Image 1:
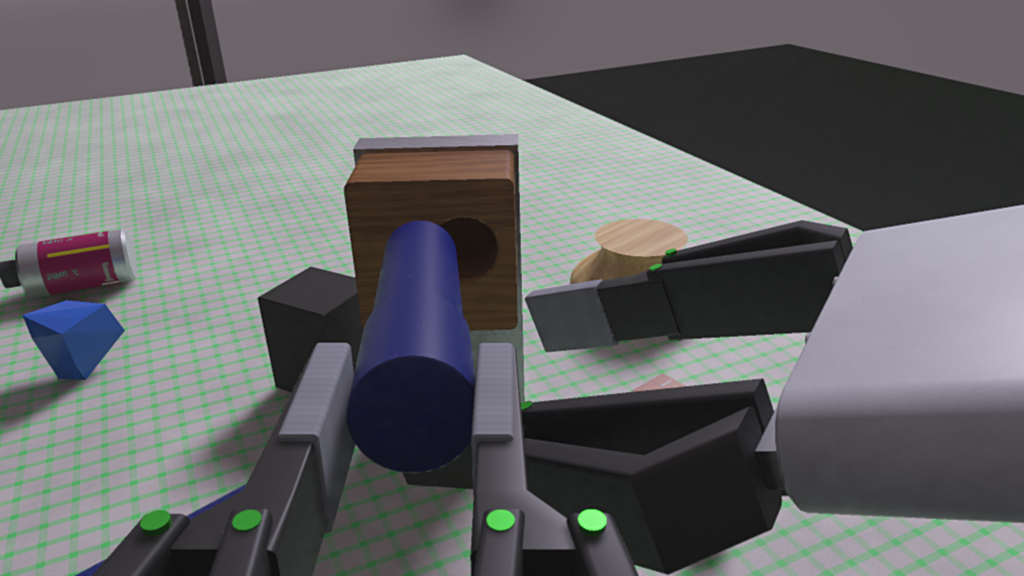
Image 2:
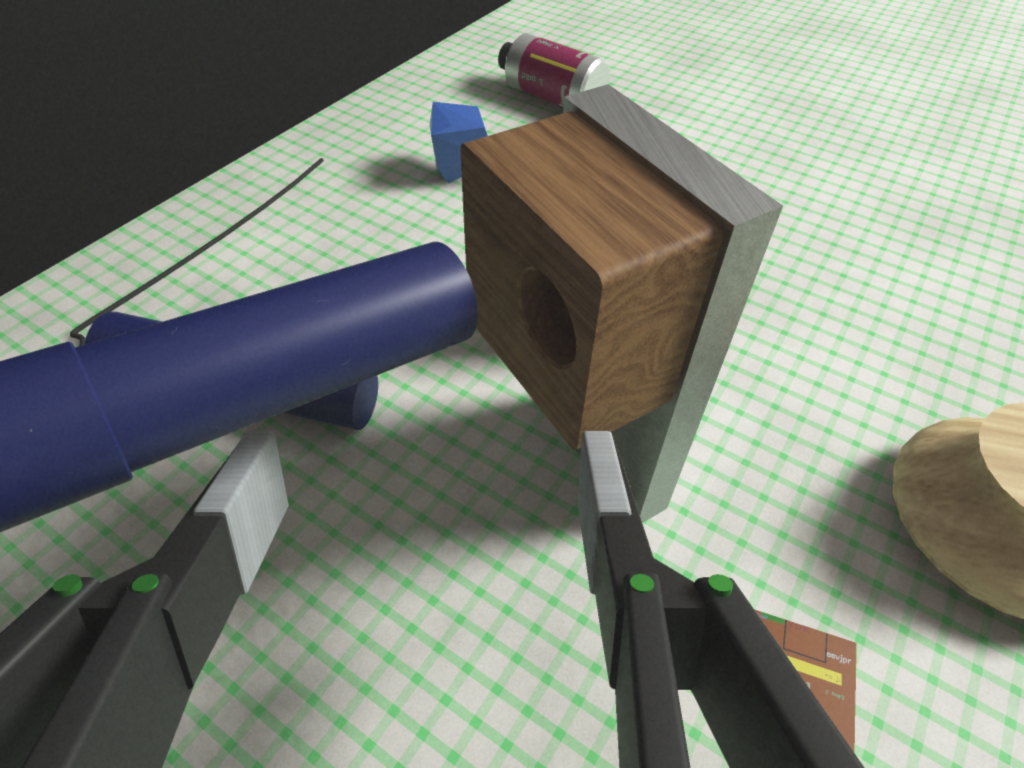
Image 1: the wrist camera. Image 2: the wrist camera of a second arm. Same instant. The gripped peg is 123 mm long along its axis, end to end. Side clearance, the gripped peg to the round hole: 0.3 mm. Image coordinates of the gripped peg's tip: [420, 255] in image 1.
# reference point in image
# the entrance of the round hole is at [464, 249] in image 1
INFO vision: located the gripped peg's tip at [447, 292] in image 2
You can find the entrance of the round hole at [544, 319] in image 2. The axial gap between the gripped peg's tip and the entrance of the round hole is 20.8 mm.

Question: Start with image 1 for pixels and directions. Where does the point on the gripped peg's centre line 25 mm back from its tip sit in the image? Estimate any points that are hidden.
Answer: [419, 276]
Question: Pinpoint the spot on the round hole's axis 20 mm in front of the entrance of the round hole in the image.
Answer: [461, 272]
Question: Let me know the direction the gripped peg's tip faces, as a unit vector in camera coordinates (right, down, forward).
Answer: [-0.10, -0.33, 0.94]
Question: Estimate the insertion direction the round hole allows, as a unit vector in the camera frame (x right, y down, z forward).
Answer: [0.00, -0.46, 0.89]
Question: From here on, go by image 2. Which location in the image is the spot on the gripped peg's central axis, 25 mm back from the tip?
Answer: [360, 322]
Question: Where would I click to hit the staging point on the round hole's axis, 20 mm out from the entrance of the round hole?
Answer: [479, 347]
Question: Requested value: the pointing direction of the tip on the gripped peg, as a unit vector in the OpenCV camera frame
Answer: [0.79, -0.36, 0.50]
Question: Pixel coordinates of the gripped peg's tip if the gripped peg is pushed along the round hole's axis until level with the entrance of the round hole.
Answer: [516, 265]
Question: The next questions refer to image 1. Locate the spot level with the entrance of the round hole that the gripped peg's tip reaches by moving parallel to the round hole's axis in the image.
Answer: [426, 232]
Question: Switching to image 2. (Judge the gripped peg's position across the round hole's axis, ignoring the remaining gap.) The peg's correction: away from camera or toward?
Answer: Toward the camera.
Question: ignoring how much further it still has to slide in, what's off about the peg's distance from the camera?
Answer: it's too far
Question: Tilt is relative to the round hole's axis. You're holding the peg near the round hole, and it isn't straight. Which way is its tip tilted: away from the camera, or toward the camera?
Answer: away
